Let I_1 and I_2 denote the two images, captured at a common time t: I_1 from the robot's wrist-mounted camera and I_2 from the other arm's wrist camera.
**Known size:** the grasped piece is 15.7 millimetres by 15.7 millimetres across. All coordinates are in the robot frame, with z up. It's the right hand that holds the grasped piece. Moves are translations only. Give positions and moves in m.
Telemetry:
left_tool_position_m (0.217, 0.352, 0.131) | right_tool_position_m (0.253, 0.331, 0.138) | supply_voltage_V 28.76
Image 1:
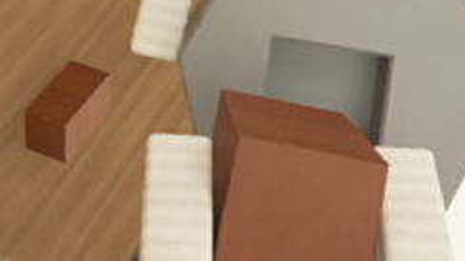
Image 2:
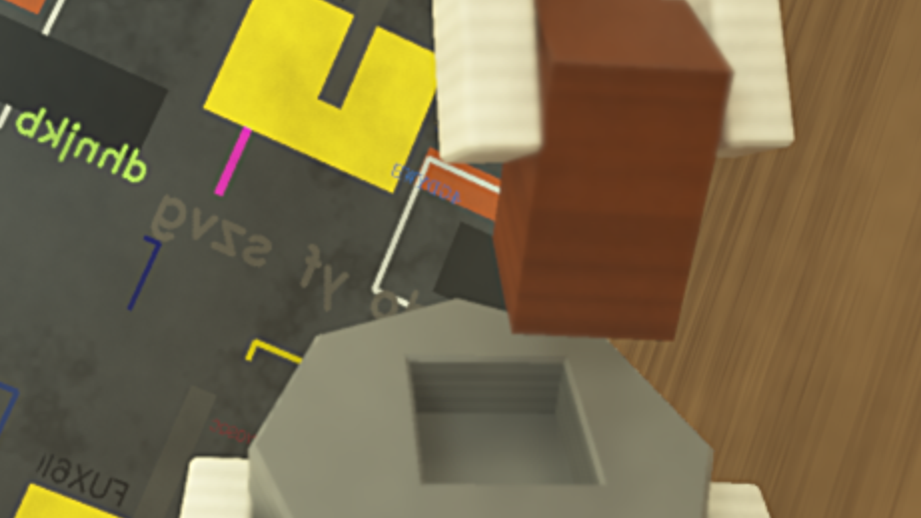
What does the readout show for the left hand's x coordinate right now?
0.217
